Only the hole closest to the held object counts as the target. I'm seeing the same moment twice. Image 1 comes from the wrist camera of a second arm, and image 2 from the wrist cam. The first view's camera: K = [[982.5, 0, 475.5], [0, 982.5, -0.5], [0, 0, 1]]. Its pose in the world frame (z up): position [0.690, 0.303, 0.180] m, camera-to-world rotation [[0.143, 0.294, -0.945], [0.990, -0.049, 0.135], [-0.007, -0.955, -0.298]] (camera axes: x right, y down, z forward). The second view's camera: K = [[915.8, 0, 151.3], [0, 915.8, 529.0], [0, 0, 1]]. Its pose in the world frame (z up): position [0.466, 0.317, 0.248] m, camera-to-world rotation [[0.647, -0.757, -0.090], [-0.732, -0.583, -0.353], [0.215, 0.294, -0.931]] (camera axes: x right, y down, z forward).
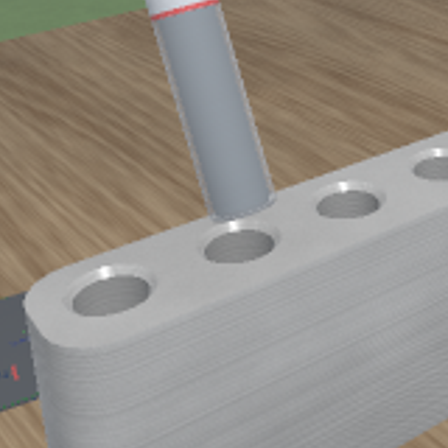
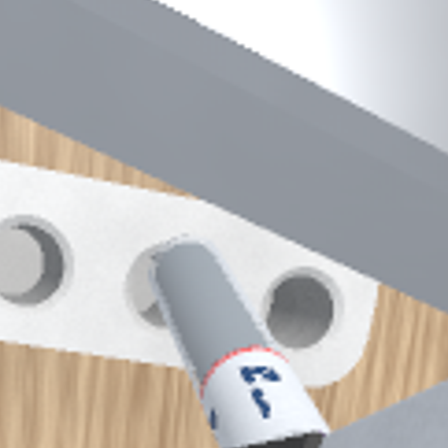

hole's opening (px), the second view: [169, 290]
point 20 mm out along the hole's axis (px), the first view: [231, 160]
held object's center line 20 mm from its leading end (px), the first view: [219, 125]
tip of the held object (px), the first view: [244, 211]
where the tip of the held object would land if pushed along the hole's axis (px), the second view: [173, 268]
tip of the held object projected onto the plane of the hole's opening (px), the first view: [247, 248]
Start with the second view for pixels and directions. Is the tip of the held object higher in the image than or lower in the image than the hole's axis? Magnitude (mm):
4.3 mm higher
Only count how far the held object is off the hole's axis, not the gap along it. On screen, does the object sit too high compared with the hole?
Yes
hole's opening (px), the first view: [239, 240]
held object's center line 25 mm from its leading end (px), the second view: [215, 329]
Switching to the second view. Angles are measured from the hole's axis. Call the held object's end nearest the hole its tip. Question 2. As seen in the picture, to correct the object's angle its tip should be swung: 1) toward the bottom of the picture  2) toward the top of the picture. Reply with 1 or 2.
1
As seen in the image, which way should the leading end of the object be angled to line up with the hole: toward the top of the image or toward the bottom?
bottom
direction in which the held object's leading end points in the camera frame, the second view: [-0.18, -0.62, 0.76]
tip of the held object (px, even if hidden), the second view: [185, 270]
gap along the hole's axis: 9.2 mm
